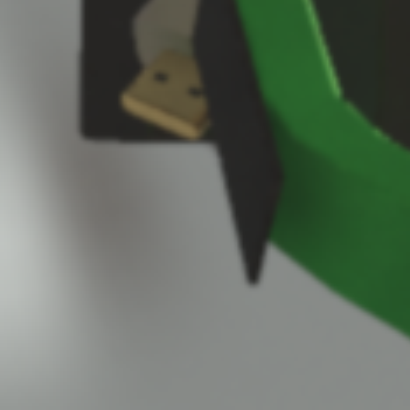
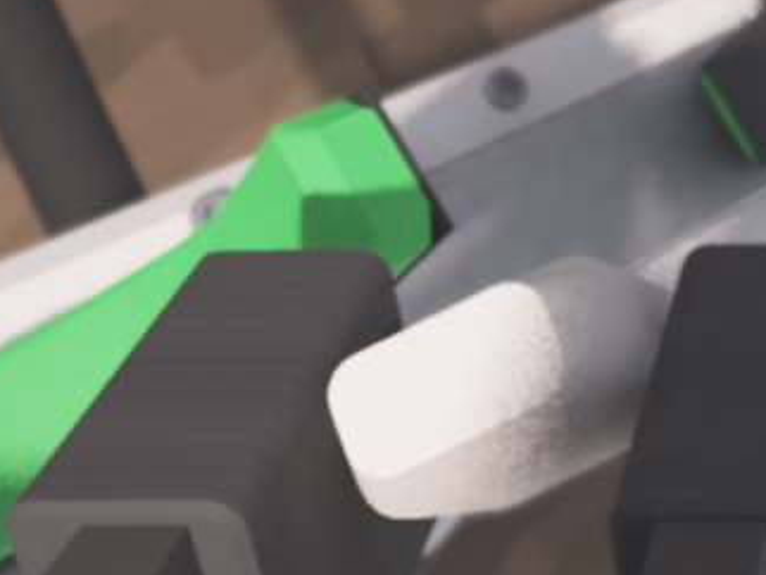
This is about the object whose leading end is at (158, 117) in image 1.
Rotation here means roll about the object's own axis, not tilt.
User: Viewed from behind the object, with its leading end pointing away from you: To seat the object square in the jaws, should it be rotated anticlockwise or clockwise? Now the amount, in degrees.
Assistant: clockwise, 25.3°
